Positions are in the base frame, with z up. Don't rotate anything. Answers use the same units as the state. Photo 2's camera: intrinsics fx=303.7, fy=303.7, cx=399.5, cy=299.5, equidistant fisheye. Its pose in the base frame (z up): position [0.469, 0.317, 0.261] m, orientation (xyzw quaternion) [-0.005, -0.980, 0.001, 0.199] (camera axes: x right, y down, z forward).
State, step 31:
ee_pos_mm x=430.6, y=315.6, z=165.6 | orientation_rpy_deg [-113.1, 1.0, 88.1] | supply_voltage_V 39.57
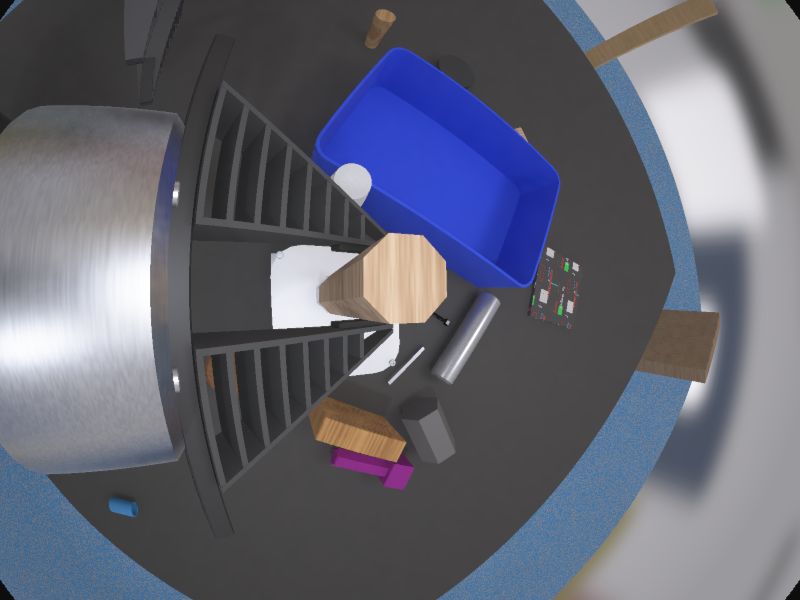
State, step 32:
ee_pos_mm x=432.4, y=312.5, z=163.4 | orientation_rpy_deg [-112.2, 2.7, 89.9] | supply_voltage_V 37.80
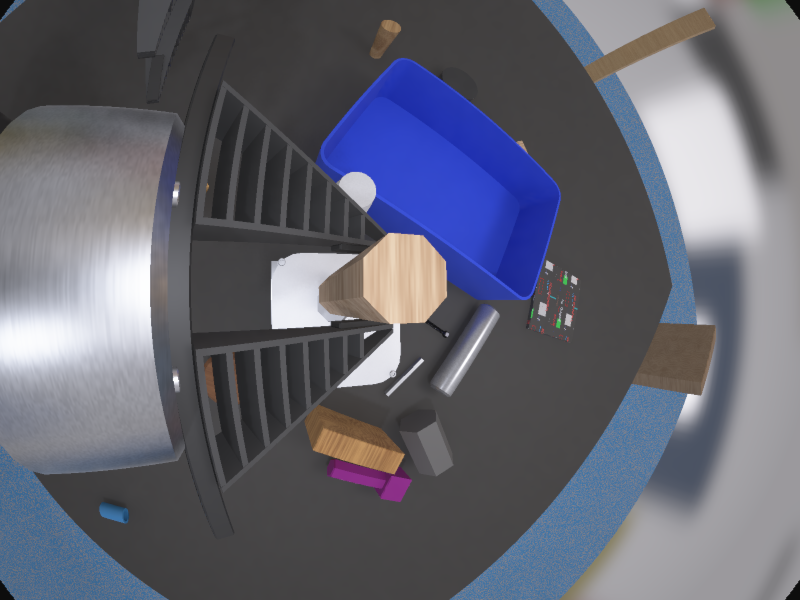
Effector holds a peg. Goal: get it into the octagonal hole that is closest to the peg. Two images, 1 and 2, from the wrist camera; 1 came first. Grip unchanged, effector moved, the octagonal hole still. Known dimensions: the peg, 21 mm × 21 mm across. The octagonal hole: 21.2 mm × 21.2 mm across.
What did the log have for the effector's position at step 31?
x=430.6, y=315.6, z=165.6
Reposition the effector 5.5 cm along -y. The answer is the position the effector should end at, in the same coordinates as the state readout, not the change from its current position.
x=432.4, y=257.5, z=163.4
